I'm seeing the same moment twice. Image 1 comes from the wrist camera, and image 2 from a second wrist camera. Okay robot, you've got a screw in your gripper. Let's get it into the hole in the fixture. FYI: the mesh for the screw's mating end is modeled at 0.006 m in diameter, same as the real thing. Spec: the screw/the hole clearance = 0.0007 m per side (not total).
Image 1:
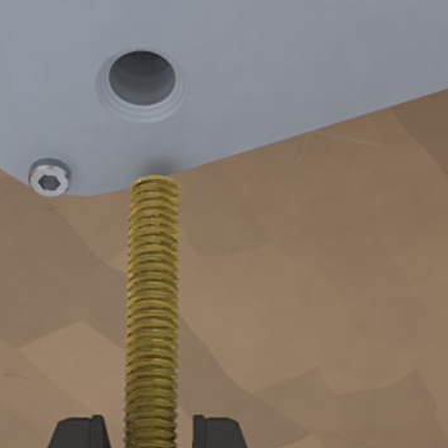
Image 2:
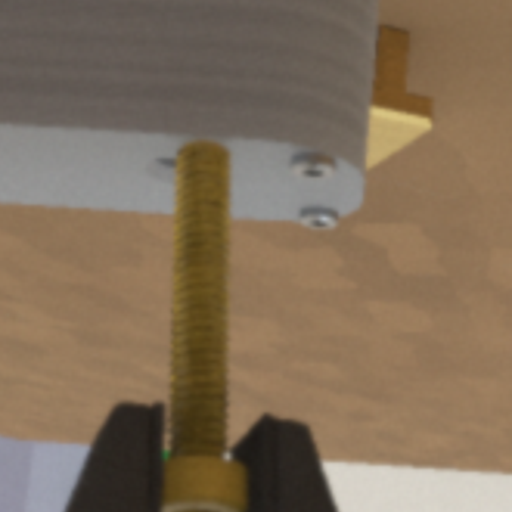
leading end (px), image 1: (155,187)
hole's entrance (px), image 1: (142,86)
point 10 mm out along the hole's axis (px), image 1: (140,148)
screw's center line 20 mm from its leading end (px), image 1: (152,341)
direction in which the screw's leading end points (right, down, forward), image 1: [0.00, -0.93, 0.37]
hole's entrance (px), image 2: (185,172)
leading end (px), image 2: (203,154)
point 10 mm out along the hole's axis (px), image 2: (176,255)
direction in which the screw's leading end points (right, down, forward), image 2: [0.00, -0.93, 0.37]
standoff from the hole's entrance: 1.8 mm
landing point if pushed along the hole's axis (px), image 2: (205,137)
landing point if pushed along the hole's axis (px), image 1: (155,176)
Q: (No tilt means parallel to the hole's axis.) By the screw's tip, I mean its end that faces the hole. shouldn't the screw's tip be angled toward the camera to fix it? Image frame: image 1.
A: no
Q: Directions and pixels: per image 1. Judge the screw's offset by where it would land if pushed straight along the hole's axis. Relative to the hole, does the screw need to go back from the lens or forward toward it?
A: Forward toward the lens, 13.0 mm.
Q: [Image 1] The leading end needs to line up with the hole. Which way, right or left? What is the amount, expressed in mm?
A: 1.7 mm left
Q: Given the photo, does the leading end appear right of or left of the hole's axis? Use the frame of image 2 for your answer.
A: right
